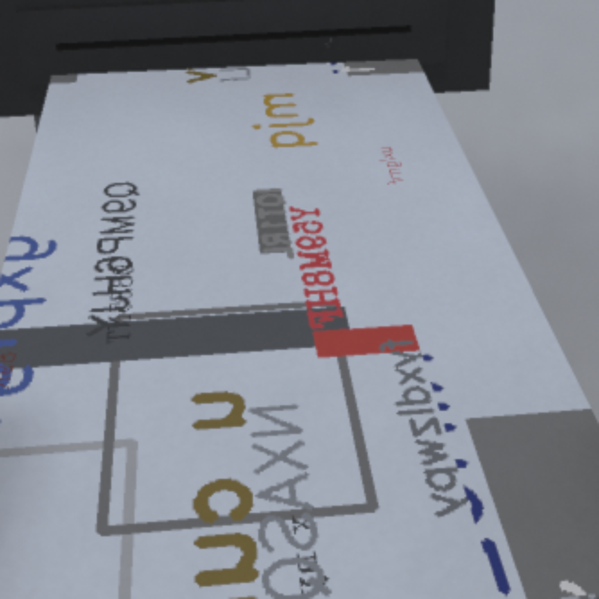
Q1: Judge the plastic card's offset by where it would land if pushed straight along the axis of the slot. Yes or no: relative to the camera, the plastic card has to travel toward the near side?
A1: Yes
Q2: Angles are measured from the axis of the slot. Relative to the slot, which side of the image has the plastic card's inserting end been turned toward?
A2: Left
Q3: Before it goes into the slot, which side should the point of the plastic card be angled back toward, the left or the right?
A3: It should be angled back toward the right.
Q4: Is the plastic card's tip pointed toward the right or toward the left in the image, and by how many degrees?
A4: Toward the left, 2°
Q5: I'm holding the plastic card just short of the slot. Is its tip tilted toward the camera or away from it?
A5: Toward the camera.
